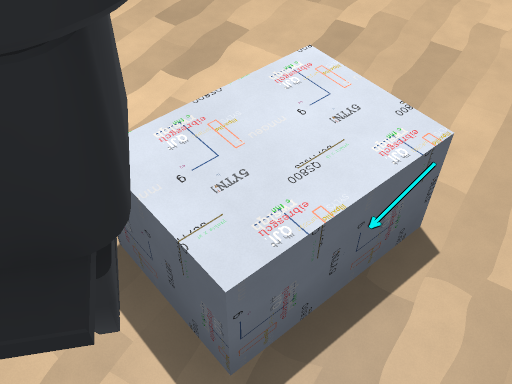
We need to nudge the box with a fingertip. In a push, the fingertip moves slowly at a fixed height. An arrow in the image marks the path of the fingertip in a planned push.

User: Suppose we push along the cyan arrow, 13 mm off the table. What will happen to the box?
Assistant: It slides, and turns clockwise by about 25° (seen from above).
